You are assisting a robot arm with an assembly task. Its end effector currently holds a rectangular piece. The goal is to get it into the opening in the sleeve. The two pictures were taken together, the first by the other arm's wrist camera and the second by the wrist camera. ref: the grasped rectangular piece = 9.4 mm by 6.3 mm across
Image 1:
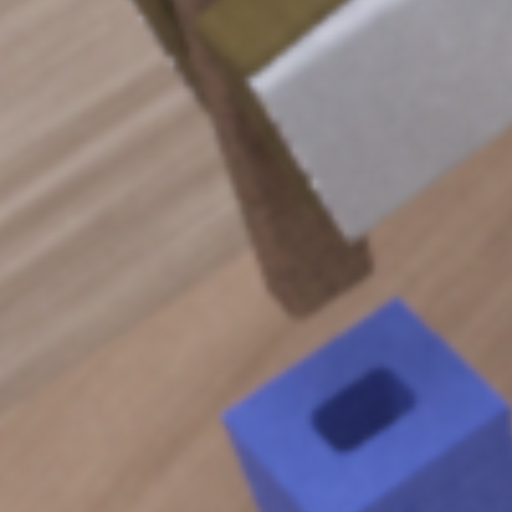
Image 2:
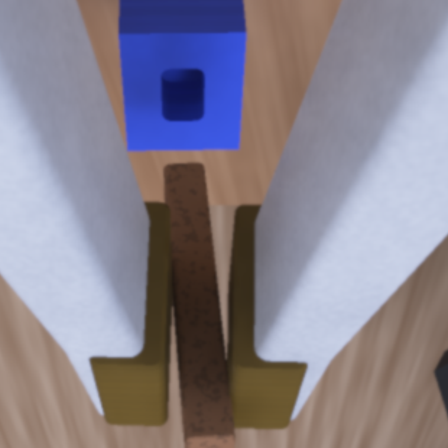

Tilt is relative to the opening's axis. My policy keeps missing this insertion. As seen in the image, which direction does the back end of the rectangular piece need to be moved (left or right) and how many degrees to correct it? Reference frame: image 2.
Left, 3 degrees
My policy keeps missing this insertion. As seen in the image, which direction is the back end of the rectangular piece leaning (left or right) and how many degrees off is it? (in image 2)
Right, 3 degrees
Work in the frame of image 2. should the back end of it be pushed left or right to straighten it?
left
